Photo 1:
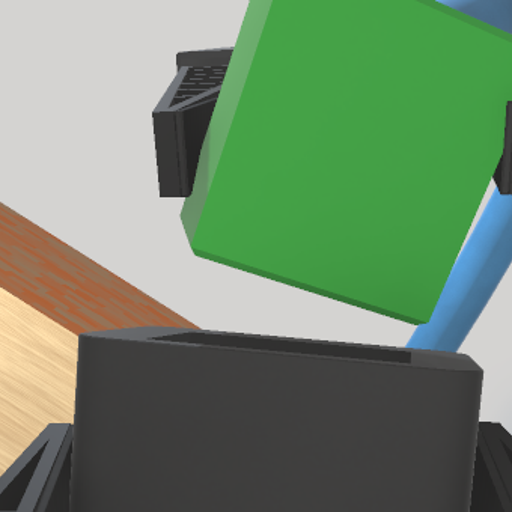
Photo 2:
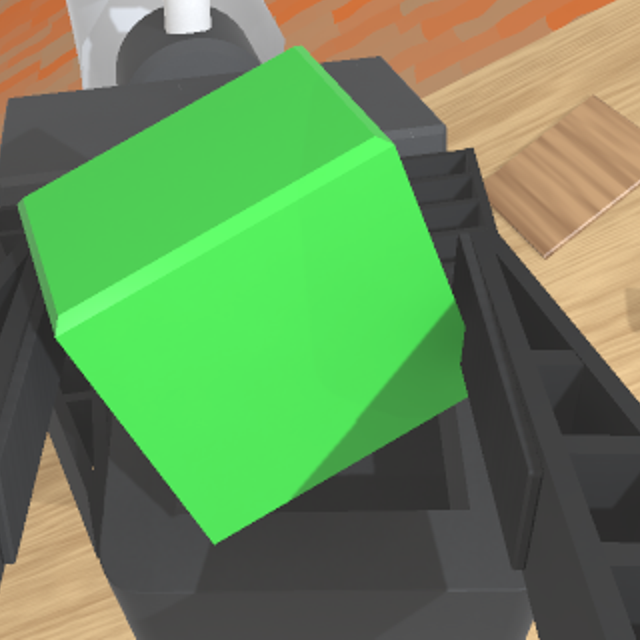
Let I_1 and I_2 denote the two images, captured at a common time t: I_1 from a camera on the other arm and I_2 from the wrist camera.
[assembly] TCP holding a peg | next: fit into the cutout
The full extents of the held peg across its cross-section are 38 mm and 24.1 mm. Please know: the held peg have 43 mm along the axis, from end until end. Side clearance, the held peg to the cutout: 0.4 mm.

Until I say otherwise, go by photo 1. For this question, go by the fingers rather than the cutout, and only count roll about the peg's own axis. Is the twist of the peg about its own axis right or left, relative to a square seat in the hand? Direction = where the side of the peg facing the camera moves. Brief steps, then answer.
Across its leading end, its midline runs from (189, 239) to (393, 305)
Square in the fingers, that would run from (193, 233) to (399, 314)
So it's rolled about 22° right
Answer: right

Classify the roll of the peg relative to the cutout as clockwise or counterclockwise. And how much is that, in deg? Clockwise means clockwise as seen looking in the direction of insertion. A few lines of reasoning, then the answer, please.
Across its leading end, its midline runs from (189, 239) to (393, 305)
Matched to the cutout, that would run from (194, 233) to (399, 315)
So it's rolled about 23° counterclockwise
Answer: counterclockwise, 23 degrees

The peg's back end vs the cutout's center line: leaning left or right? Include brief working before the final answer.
Leading end at (295, 273)
30 mm back along its center line: (365, 87)
If it were straight, that would be at (310, 82)
The difference has a component of 53.6 px right
At about 6.53 px/mm, that's 53.6 / 6.53 = 8.2 mm
Its back end leans asin(8.2 / 30) = 16° that way, so its leading end points left
Answer: right

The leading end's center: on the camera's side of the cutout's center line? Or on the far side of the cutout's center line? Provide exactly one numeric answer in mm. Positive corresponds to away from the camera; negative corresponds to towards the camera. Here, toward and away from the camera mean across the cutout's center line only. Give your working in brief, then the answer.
Photo 1: leading end at (295, 273), cutout at (286, 345)
Photo 2: leading end at (316, 401), cutout at (317, 424)
Let g be the gap along the axis, d the offset away from photo 1's camera, and s the offset to the right in photo 1
s ≈ 0.4 mm
In photo 1 it looks 11.6 mm out along the axis: 1.0 g + 0.07 d = 11.6
In photo 2 it looks 3.0 mm out along the axis: 0.45 g - 0.88 d - 0.14 s = 3.0
Solving: g = 11.4 mm, d = 2.4 mm
Answer: 2.4

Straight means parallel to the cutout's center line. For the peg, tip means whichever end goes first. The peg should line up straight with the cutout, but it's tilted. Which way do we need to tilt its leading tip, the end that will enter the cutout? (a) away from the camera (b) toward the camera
b

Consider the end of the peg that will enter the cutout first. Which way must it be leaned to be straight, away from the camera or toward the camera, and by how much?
Toward the camera, 11°

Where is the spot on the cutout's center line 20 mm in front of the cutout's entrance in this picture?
(297, 218)

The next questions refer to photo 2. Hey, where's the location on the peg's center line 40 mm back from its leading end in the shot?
(195, 186)

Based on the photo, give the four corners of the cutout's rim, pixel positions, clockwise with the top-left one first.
(184, 350), (446, 343), (470, 509), (175, 513)

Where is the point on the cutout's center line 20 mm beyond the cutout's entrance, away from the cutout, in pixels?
(314, 350)

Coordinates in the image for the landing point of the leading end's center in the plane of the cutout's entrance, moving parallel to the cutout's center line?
(317, 441)

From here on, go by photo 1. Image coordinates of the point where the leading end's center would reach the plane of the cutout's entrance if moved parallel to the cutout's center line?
(289, 344)

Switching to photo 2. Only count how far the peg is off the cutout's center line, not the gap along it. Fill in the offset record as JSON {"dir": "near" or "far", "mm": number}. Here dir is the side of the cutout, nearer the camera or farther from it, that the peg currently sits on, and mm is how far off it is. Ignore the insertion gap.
{"dir": "near", "mm": 2.5}

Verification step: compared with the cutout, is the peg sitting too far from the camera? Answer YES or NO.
NO
